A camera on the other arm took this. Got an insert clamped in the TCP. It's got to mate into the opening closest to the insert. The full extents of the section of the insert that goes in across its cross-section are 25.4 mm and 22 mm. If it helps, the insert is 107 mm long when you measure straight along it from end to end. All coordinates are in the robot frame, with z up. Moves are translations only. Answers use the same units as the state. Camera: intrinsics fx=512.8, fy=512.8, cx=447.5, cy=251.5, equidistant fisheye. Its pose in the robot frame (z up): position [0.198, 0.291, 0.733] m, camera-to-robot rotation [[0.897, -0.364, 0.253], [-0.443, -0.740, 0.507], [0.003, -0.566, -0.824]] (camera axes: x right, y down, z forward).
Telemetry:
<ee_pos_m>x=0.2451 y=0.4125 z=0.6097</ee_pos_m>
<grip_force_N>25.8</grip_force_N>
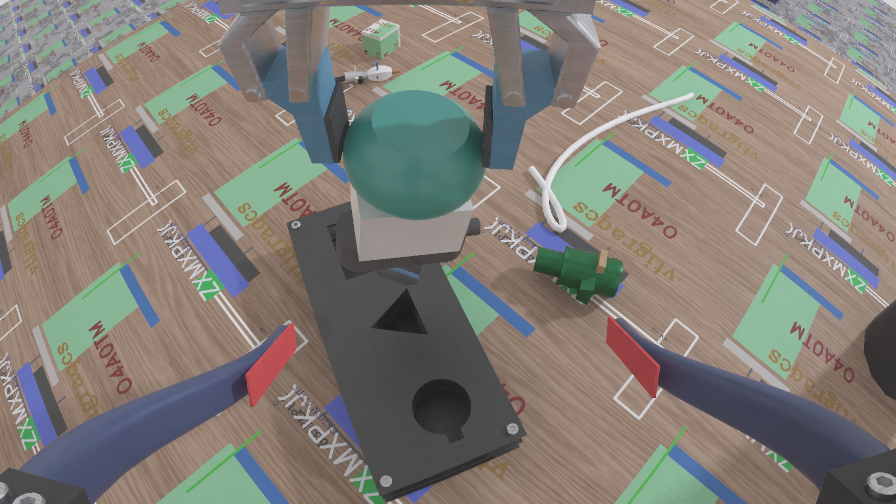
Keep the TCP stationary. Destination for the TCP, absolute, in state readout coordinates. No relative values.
x=0.2451 y=0.4125 z=0.6097
